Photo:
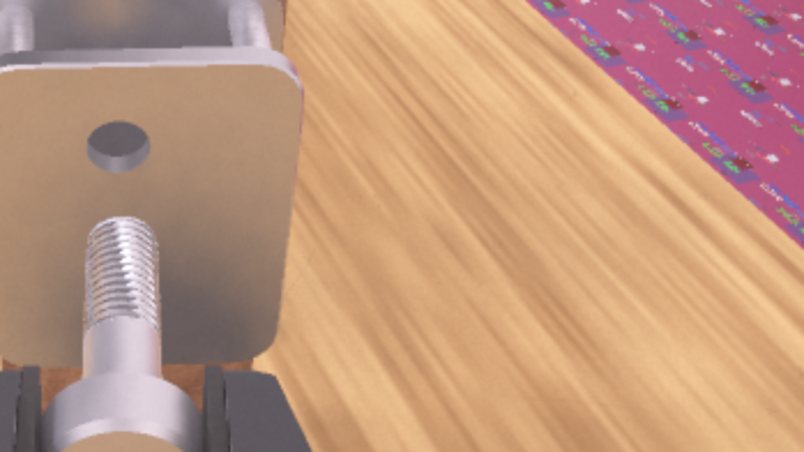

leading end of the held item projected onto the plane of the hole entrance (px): x=114, y=106
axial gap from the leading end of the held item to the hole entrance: 26.0 mm
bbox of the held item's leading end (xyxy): [87, 215, 156, 269]
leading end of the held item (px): x=122, y=242
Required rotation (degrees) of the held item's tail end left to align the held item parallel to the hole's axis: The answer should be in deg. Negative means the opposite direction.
-2
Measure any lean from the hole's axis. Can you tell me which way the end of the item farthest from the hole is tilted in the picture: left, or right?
Left
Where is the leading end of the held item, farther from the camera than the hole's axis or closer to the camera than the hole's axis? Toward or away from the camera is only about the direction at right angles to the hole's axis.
closer
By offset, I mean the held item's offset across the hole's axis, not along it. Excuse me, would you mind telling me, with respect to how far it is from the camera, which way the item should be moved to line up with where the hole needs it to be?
Farther from the camera
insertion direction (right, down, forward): [-0.04, -0.62, 0.78]
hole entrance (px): x=118, y=147
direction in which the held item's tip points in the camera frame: [0.00, -0.57, 0.82]
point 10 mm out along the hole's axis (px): x=121, y=196
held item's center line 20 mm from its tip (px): x=122, y=368
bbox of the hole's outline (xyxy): [86, 121, 150, 172]
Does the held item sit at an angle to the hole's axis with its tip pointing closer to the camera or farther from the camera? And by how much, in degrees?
4° farther
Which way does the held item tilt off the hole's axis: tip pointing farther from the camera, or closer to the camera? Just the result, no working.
farther
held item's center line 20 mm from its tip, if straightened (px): x=129, y=377
